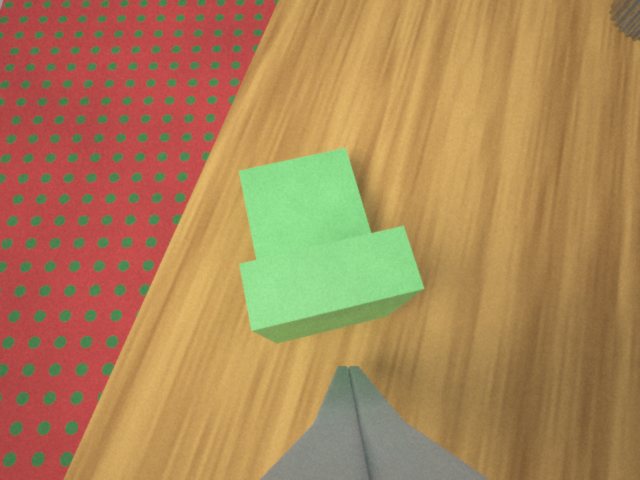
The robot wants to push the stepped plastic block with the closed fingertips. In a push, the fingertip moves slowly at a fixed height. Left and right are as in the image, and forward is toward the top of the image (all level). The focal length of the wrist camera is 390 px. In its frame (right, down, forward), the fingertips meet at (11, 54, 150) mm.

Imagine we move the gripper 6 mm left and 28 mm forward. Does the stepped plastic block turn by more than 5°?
No
